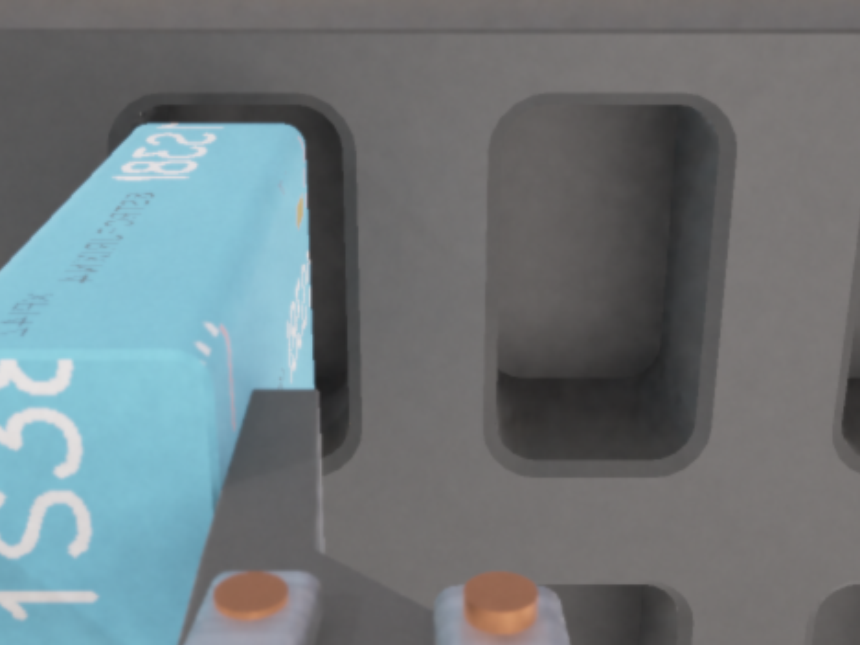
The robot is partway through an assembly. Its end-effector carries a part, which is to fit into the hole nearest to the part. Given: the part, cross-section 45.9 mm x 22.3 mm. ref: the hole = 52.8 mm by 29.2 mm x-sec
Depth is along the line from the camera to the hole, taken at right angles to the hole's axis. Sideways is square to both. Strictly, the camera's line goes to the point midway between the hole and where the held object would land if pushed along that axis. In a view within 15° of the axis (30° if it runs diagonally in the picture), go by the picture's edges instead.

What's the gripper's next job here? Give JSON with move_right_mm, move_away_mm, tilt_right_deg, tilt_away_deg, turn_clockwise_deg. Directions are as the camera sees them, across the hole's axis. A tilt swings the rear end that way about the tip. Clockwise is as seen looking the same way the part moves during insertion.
{"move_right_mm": 1.8, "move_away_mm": 2.2, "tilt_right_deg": 0, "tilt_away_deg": 0, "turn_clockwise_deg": 0}
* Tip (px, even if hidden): (227, 293)
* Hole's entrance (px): (240, 296)
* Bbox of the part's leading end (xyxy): [133, 127, 312, 444]
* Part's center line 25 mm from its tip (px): (195, 366)
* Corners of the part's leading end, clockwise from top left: (133, 127), (300, 127), (312, 444), (160, 444)
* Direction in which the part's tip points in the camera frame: [0.00, -0.38, 0.93]
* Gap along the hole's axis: 6.4 mm
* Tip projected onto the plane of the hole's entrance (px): (233, 278)
